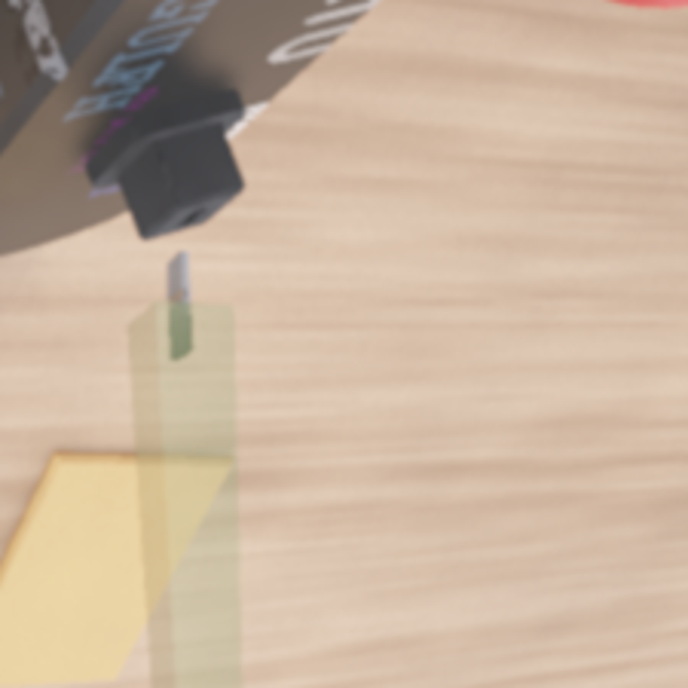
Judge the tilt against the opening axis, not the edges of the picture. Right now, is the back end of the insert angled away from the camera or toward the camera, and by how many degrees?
Toward the camera, 9.1 degrees
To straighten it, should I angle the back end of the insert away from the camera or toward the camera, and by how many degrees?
Away from the camera, 9.1 degrees
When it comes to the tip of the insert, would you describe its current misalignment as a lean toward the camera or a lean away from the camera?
Away
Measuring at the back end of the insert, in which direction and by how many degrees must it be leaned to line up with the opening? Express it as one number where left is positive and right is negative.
-17.4°
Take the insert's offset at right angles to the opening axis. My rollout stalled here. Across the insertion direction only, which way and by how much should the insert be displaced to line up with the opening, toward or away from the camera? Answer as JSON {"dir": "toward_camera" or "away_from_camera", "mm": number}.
{"dir": "away_from_camera", "mm": 2.9}
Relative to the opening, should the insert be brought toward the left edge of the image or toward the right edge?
It should be brought toward the right edge.
